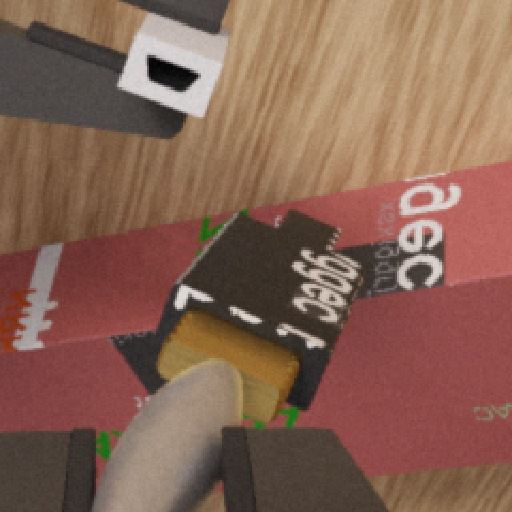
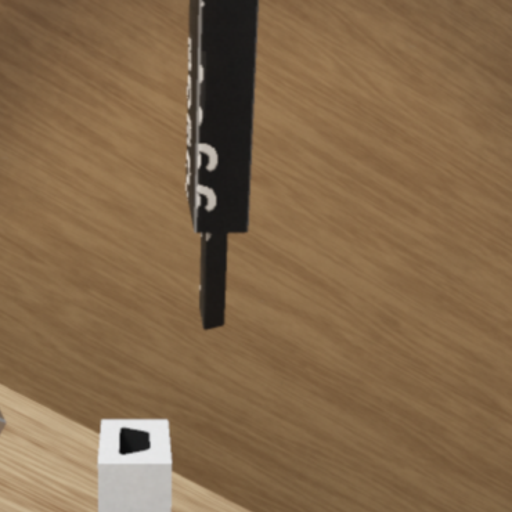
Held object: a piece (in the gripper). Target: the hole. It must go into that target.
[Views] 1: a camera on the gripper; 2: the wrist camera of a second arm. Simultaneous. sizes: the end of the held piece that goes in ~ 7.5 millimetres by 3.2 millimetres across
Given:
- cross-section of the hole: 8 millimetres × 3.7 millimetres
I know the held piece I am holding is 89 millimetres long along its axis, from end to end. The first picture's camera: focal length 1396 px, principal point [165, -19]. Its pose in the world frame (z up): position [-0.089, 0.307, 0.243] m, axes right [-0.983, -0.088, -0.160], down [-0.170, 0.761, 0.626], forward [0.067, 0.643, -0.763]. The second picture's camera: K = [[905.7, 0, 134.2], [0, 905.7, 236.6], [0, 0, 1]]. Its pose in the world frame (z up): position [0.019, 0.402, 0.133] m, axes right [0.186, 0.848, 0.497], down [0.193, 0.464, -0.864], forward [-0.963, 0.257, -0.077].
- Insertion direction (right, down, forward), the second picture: [0.00, 0.98, 0.20]
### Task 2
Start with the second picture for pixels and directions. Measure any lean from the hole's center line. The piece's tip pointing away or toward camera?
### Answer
away
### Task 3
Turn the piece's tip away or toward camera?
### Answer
toward
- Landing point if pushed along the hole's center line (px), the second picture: [211, 368]
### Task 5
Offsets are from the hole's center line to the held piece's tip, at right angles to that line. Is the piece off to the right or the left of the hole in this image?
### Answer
The right
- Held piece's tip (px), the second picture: [212, 318]
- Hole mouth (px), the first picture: [170, 75]
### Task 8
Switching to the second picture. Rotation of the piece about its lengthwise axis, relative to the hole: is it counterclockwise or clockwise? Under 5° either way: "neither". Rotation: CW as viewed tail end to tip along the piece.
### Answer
neither
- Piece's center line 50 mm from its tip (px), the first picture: [232, 359]
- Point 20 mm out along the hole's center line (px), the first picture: [155, 111]
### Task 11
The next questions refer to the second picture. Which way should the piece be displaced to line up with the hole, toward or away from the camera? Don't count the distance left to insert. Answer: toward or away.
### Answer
toward
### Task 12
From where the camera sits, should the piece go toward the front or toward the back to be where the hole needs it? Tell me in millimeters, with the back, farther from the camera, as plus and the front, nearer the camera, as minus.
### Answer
-25.5 mm
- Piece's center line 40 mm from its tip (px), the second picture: [220, 37]
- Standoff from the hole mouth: 0.76 cm
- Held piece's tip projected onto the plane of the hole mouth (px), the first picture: [311, 211]
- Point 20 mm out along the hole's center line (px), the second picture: [134, 276]
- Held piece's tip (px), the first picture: [312, 229]
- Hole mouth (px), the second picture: [134, 440]
